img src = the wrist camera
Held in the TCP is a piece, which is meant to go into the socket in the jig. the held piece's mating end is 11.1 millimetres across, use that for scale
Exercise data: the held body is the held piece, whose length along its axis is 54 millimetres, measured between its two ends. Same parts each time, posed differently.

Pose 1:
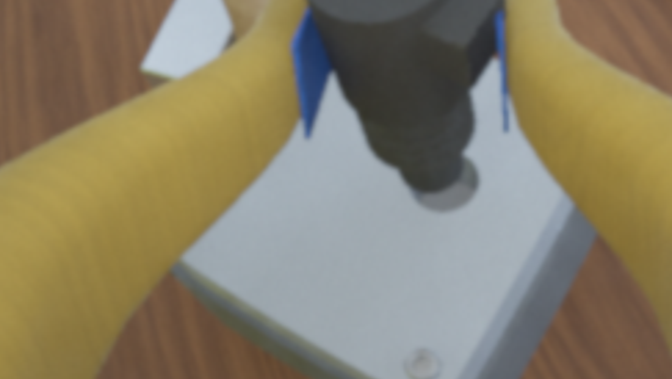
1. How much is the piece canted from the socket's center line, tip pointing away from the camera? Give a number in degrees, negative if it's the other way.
-2
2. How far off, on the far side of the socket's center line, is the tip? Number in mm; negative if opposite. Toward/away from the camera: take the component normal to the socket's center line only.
-0.7
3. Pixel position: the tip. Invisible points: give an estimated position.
(431, 165)

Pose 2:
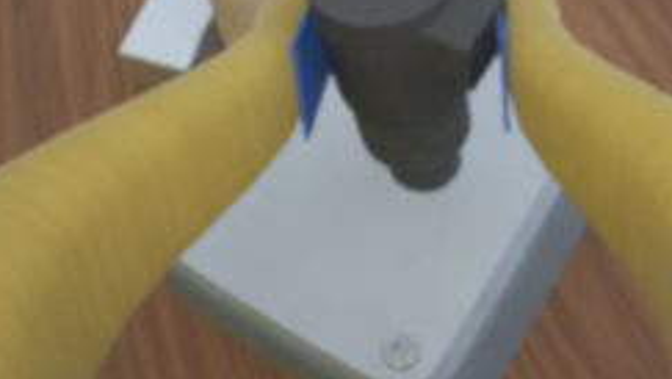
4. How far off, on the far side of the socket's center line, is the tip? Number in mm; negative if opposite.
-0.6
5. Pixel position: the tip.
(424, 163)

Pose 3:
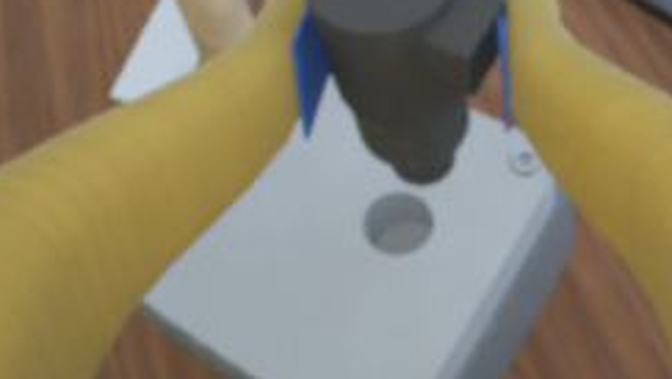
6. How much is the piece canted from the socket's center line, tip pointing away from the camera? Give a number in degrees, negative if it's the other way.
2
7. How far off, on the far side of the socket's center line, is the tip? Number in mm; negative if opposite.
5.7
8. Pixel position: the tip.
(422, 158)

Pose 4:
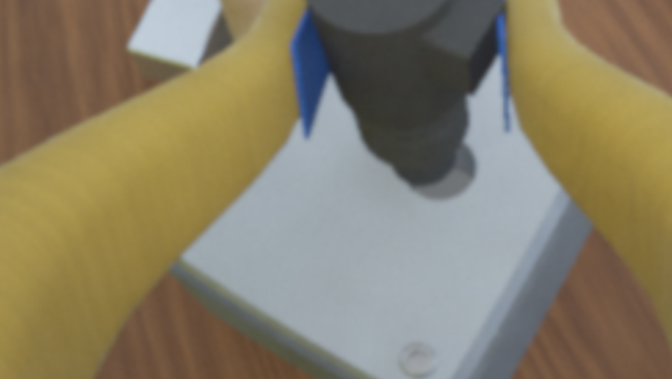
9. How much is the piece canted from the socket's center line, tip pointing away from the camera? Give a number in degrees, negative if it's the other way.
0
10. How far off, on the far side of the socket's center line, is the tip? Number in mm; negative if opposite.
1.8
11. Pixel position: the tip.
(422, 158)

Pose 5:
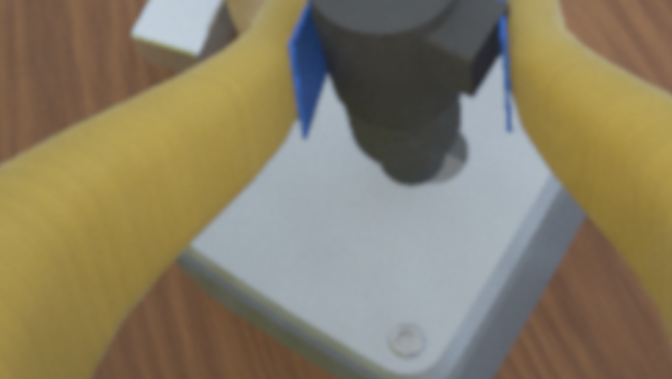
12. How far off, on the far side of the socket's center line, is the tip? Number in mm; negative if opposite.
-1.6
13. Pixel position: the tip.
(411, 157)

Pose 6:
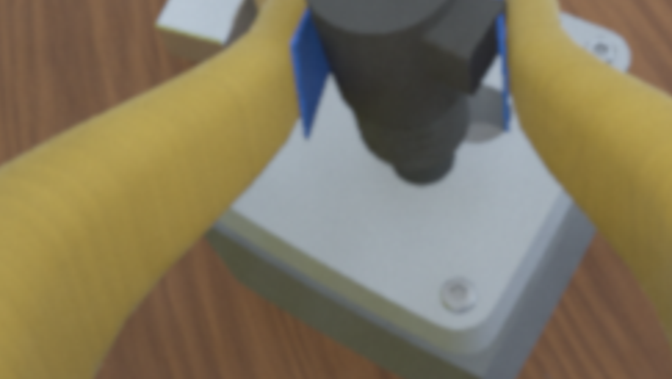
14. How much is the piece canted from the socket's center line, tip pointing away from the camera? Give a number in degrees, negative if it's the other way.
3
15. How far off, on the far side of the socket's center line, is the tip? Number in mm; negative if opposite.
-7.8
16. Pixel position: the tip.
(422, 158)

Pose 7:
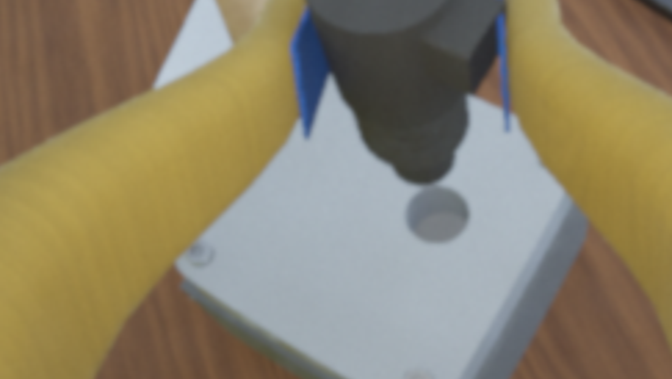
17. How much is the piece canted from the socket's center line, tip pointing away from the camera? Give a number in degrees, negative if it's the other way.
0
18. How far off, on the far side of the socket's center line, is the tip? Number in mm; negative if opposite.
0.0
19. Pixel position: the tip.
(422, 158)

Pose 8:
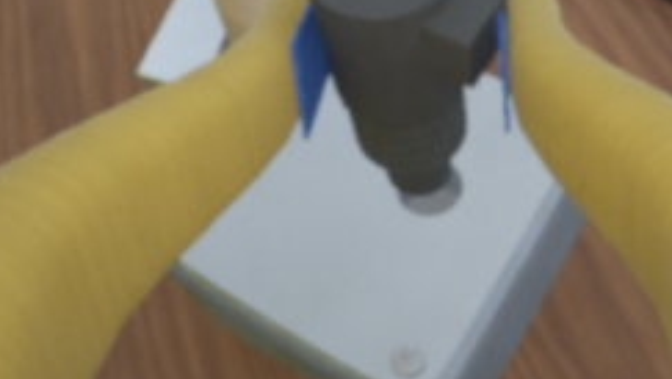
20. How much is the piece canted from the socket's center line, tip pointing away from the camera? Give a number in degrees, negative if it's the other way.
-2
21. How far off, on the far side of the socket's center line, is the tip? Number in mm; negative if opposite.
-4.1
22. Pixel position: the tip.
(419, 168)
